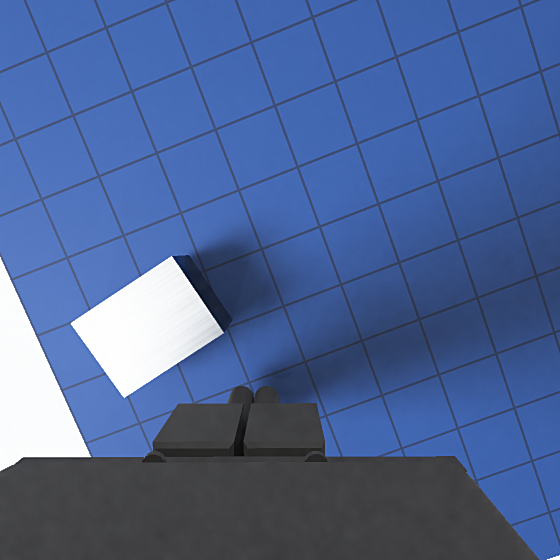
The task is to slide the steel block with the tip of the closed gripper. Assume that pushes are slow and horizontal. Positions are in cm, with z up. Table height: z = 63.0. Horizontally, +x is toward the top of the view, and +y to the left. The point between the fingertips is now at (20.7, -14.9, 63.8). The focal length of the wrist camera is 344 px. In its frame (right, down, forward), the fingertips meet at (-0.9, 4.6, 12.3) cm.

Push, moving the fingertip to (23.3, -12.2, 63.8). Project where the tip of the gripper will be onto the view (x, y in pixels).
(178, 338)

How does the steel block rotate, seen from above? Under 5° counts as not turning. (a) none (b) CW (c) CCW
a

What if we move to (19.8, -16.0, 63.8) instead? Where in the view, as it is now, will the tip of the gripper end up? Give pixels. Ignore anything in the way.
(286, 432)
